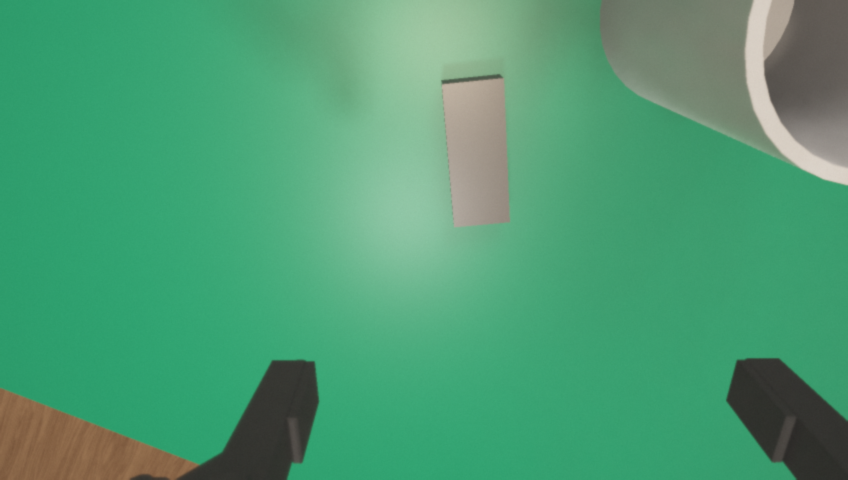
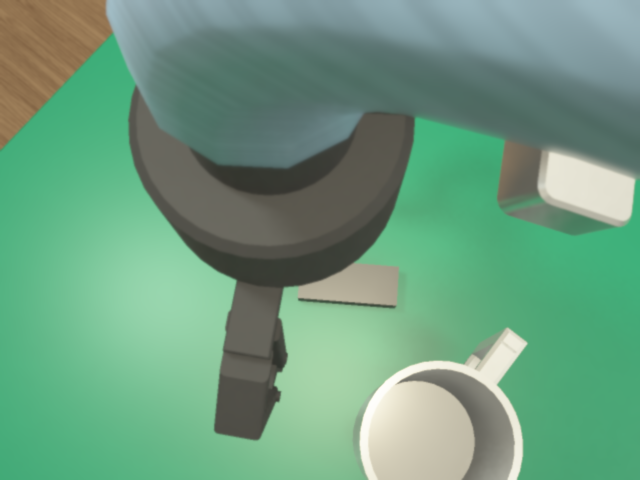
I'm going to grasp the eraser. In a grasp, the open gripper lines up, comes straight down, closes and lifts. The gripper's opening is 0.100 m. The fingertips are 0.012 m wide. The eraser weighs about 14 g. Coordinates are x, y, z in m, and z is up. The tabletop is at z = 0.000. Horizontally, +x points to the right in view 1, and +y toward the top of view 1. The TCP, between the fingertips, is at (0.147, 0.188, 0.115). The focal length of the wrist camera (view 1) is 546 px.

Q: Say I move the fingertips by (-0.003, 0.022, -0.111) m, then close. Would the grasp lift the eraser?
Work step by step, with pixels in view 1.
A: Open fingertips: (355, 166) and (597, 164)
Their height above the table: 0.003 m
Way in: clear.
The fingers overlap it by 0.009 m from their tips.
Width at the pads: 0.024 m
Once gripped, the pads press on it about 5° from head-on.
Weight: about 14 g
Center of mass: (476, 152), 0.006 m horizontally from the middle of where it's gripped
The pads can hold that.
Answer: Yes.

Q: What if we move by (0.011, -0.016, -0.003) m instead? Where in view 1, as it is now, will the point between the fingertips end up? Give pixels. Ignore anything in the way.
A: (559, 424)

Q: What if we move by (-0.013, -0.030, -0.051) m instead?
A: (456, 355)

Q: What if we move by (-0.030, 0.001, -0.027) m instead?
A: (402, 317)

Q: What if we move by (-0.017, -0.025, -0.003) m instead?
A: (450, 449)
